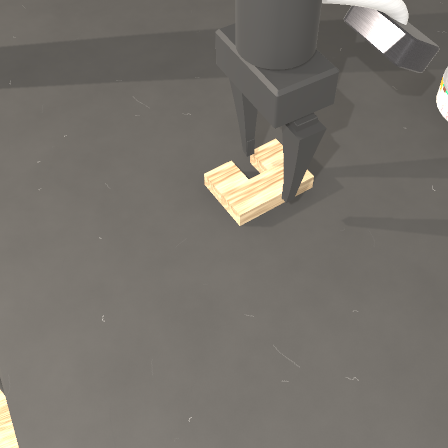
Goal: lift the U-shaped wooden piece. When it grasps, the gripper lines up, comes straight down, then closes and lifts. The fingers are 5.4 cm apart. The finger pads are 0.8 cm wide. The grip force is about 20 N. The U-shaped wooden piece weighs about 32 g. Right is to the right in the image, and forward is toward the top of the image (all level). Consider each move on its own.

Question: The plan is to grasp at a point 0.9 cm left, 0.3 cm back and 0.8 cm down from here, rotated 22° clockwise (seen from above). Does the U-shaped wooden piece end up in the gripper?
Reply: No

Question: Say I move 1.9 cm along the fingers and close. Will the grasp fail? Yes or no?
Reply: No

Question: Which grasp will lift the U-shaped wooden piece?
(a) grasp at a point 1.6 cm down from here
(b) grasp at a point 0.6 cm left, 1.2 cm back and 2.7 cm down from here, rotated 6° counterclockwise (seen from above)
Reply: (a)

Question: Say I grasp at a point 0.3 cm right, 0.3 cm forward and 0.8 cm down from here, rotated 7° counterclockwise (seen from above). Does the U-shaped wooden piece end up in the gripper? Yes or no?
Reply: No

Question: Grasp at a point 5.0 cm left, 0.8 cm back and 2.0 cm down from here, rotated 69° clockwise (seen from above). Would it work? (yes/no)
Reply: no

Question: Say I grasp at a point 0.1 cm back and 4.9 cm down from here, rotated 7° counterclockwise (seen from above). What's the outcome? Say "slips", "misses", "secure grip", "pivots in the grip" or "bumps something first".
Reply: bumps something first
